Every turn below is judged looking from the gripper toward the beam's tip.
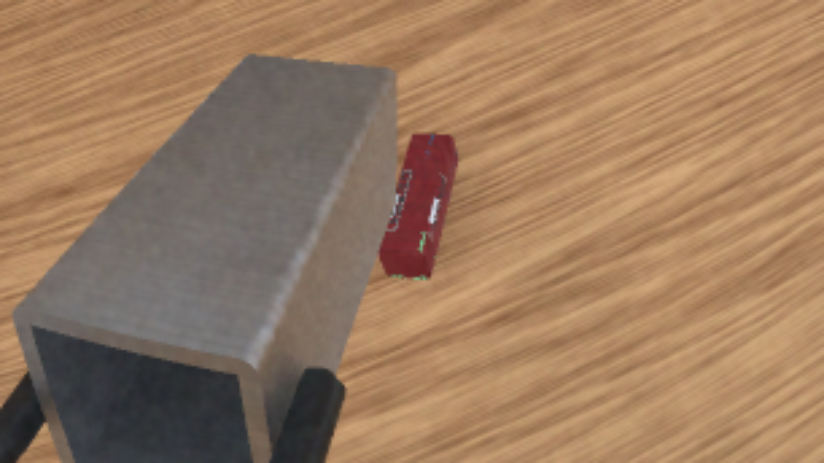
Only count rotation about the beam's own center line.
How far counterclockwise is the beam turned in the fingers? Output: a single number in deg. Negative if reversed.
-7
